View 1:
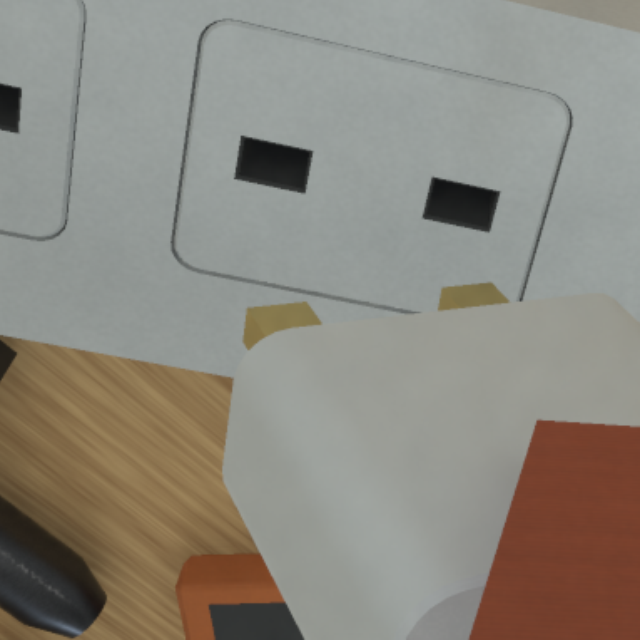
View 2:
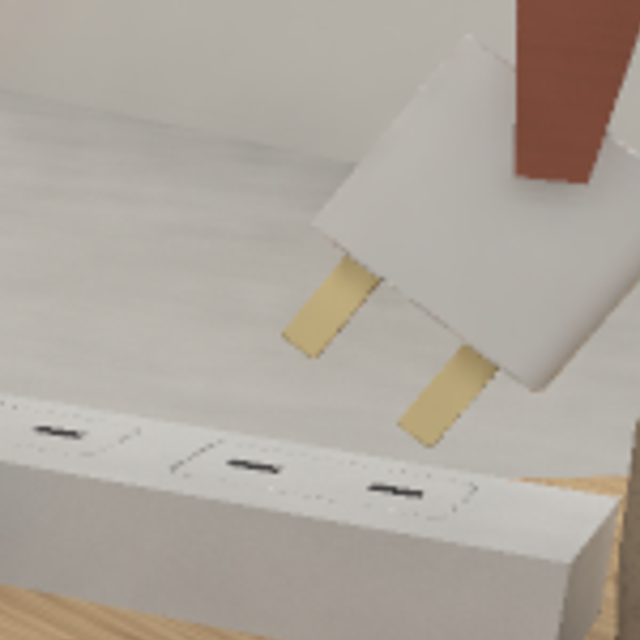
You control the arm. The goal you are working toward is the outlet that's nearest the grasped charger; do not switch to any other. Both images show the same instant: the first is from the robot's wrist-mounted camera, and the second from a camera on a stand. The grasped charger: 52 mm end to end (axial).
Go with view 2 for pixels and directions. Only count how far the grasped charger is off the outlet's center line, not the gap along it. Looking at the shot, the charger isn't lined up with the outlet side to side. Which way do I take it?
Left

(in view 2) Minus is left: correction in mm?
-2 mm

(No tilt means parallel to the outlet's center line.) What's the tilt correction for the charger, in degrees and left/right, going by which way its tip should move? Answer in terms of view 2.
30° right

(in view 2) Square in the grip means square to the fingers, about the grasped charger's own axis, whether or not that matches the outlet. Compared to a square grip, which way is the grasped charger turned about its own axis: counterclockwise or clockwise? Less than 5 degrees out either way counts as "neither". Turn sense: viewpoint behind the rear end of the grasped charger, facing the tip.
clockwise

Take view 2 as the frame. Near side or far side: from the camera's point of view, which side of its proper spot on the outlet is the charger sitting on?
Near side
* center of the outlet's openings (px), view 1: (368, 185)
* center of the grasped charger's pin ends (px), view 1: (372, 308)
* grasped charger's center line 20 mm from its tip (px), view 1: (451, 409)
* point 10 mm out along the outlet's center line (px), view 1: (355, 230)
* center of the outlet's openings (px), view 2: (324, 478)
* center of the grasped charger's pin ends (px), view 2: (355, 391)
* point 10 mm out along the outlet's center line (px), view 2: (334, 416)
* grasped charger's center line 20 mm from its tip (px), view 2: (441, 289)
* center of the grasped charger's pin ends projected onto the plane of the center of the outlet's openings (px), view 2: (339, 488)
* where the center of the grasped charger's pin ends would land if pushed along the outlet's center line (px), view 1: (389, 233)

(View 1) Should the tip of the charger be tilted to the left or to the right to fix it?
The tip should be tilted to the right.
